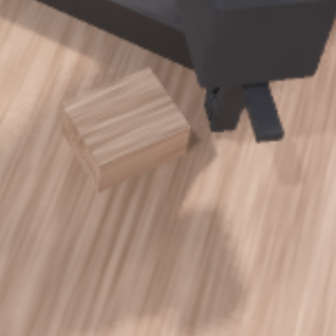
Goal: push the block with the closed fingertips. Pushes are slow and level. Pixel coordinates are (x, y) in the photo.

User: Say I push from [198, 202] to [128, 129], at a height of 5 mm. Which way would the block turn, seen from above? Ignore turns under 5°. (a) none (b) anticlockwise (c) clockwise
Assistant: b
